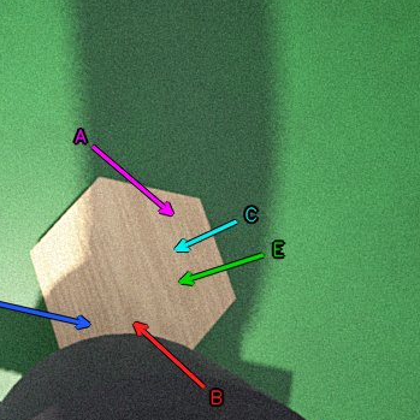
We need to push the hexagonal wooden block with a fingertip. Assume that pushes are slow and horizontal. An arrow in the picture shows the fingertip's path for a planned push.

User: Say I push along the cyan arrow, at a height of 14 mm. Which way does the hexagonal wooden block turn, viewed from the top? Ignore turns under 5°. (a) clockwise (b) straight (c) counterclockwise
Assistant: b
